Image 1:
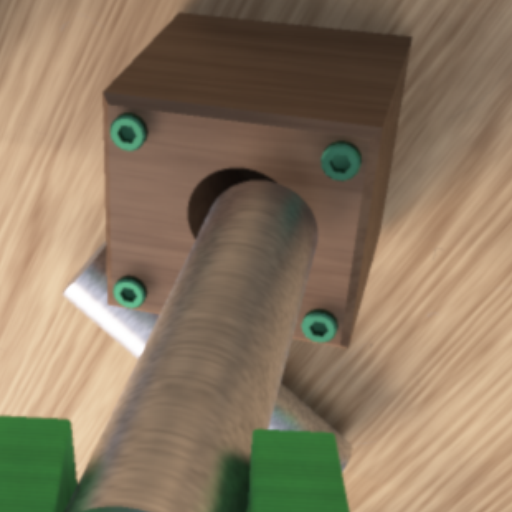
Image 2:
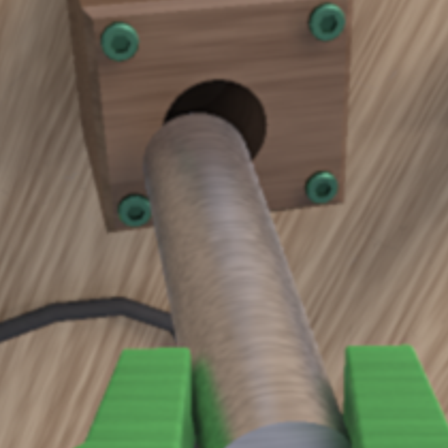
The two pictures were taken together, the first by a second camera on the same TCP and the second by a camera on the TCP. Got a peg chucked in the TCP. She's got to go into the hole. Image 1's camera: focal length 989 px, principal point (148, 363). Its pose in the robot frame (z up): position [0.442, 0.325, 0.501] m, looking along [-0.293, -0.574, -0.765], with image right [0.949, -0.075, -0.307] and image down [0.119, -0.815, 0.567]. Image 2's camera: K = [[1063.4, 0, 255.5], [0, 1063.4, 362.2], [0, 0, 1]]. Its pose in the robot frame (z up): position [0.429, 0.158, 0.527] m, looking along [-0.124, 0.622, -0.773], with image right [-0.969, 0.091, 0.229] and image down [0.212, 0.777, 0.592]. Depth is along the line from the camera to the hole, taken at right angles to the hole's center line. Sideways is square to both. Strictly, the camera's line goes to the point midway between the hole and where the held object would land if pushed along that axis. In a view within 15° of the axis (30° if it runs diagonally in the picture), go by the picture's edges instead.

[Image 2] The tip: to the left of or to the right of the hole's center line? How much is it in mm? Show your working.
Tip at (195, 162), hole at (214, 130)
Gap along the axis ≈ 7.3 mm
Pushed straight in, it lands at (188, 144)
Its miss has a component of 30.2 px to the left
Scale that way ≈ 5.49 px/mm
Offset = 30.2 / 5.49 = 5.5 mm
So: left, 5.5 mm
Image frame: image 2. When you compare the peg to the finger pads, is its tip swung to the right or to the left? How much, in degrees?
left, 10°
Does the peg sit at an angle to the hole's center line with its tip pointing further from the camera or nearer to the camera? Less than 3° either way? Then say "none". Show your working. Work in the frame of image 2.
If it were straight, the peg would be seen about 28° from end-on
It's seen about 29° from end-on
Its tail end leans 29 - 28 = 1° further from the camera, so its tip points nearer to the camera
So: none
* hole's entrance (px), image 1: (241, 219)
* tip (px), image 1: (261, 233)
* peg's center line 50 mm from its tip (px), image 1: (196, 409)
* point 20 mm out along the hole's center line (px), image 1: (211, 277)
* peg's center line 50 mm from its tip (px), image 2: (242, 333)
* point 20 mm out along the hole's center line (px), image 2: (238, 181)
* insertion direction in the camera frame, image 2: [-0.23, -0.59, 0.77]
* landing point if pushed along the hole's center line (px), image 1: (270, 213)
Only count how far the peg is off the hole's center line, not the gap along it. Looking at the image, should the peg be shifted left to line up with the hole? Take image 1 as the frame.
Yes
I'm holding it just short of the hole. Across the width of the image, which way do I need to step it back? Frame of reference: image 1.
To the left.
